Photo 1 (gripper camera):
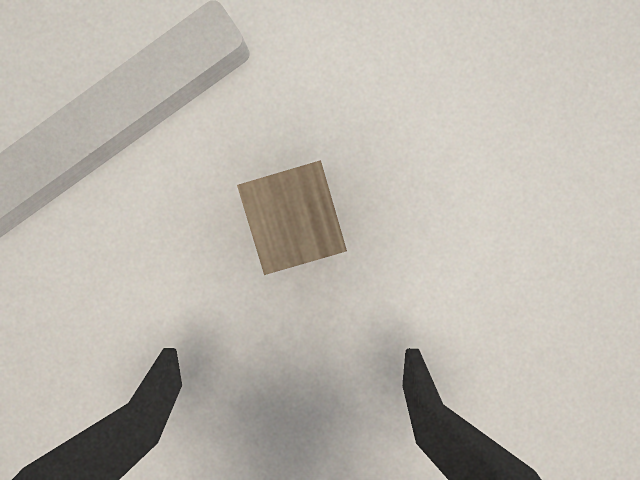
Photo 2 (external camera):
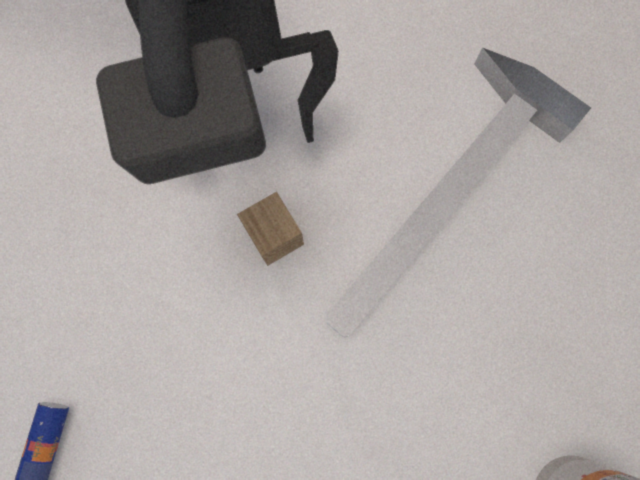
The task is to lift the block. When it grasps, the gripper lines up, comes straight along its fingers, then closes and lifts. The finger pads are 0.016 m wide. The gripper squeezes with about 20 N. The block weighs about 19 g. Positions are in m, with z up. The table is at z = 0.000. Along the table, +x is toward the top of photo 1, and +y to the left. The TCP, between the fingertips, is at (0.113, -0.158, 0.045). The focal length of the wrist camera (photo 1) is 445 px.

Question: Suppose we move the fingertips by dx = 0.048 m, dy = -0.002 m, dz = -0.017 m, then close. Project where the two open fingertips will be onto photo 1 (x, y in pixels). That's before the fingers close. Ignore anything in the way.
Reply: (198, 216) and (402, 216)

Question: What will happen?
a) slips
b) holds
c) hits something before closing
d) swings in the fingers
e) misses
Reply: b

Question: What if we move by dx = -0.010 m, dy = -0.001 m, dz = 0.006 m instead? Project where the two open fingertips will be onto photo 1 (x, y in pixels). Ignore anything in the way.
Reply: (175, 407) and (409, 408)

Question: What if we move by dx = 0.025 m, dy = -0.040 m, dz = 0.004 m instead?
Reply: (304, 291) and (539, 291)

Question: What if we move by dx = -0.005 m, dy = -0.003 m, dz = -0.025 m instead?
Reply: (208, 356) and (398, 357)
